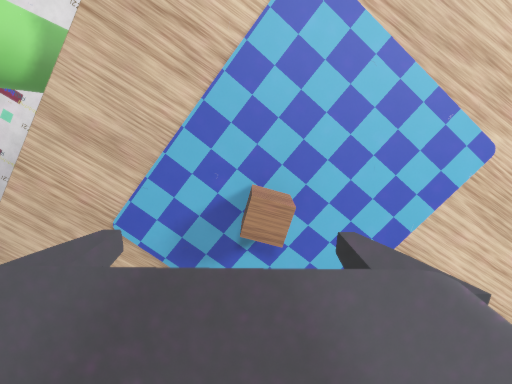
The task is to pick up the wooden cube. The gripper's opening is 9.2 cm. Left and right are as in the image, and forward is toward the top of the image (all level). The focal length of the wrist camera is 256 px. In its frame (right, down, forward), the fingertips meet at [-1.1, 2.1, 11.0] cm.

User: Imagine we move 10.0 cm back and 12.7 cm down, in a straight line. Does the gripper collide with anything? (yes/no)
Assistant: no

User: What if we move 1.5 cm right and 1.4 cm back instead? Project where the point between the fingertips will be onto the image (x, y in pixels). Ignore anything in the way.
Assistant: [264, 269]

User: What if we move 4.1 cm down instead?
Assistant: [236, 209]

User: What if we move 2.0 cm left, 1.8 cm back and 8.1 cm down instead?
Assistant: [214, 212]

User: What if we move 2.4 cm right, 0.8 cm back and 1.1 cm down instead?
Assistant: [282, 245]

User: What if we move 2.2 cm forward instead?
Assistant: [228, 192]

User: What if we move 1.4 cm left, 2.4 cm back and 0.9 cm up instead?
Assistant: [196, 301]

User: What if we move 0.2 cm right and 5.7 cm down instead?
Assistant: [241, 200]

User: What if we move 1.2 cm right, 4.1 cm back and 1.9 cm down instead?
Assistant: [256, 293]
